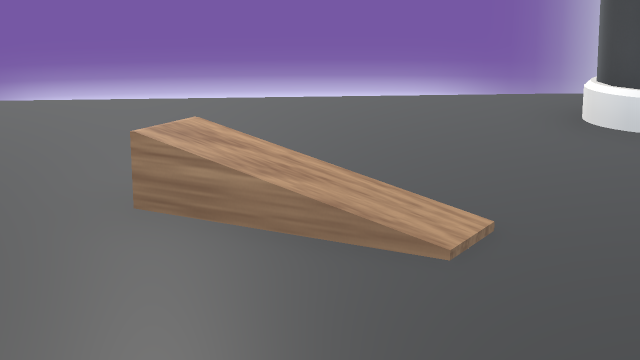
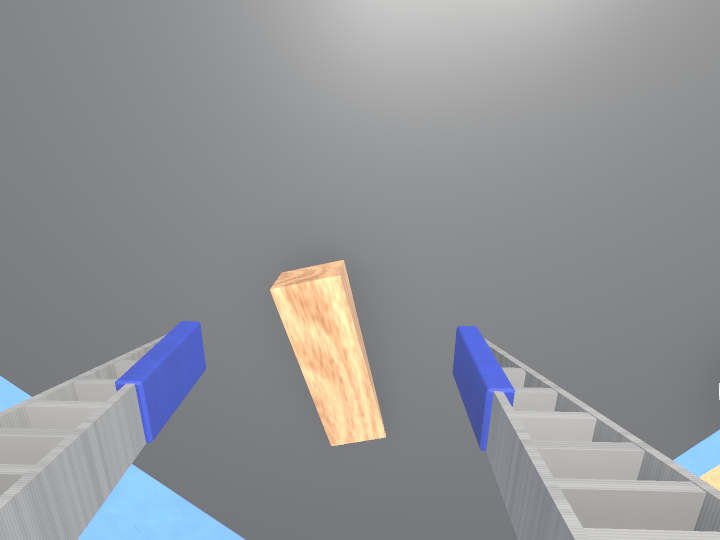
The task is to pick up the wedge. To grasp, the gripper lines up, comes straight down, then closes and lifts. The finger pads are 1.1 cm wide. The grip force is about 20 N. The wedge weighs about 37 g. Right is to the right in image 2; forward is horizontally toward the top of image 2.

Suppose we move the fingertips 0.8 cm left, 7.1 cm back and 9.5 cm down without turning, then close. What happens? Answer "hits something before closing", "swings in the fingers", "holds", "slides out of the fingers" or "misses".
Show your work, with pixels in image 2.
Open fingertips: (275, 377) and (393, 380)
Their height above the table: 1.9 cm
Way in: clear.
Between the pads: nothing. They close 0.2 cm short of it.
Answer: misses

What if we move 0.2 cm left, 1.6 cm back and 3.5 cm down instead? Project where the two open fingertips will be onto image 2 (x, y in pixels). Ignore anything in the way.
(243, 337) and (424, 340)

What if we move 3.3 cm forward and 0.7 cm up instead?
(172, 222) and (472, 226)

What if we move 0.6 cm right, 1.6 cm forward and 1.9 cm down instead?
(243, 264) and (465, 267)
